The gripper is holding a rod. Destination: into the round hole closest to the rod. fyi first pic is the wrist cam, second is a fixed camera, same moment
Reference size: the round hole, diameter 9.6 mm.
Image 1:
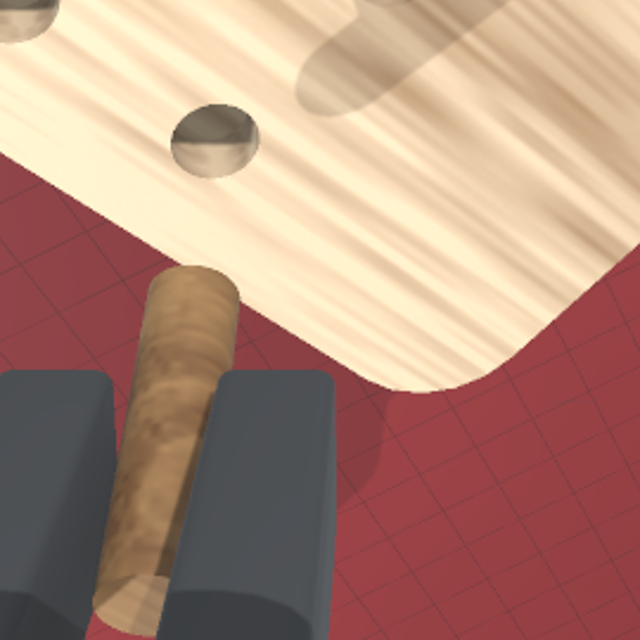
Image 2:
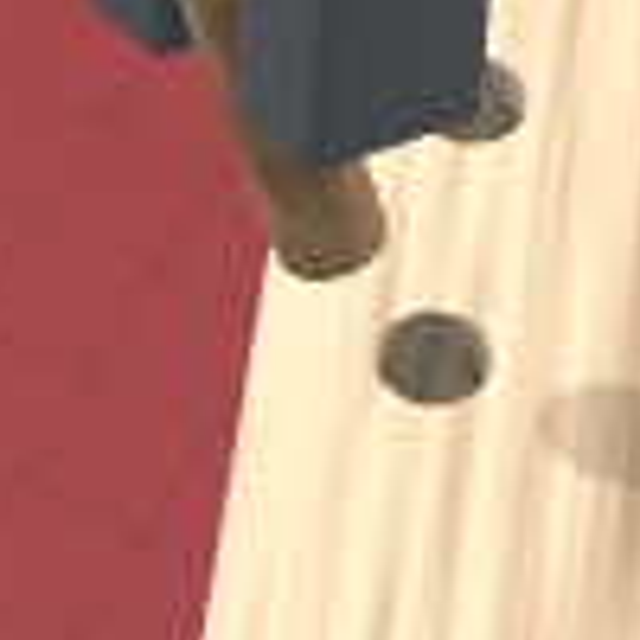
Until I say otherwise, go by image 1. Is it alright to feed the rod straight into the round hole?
No. Tilt the rod's back end 13° right and 7° towards the camera, pivoting on its tip. Shift the rod 5 mm right and 7 mm towards the camera. Then guide it straight in.
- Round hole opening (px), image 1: (215,141)
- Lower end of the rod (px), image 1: (194,296)
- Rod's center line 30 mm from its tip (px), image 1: (154,568)
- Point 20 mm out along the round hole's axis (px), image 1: (239,256)
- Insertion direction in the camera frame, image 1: [-0.22, -0.48, 0.85]
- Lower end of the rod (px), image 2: (331,237)
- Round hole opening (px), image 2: (433,358)
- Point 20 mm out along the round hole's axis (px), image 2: (436,202)
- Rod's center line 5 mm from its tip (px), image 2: (315,194)
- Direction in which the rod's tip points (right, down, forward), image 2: [0.26, 0.66, 0.70]
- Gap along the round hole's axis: 17 mm
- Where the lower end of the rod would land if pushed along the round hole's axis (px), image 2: (332,366)
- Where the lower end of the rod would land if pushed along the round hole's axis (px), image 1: (178,199)
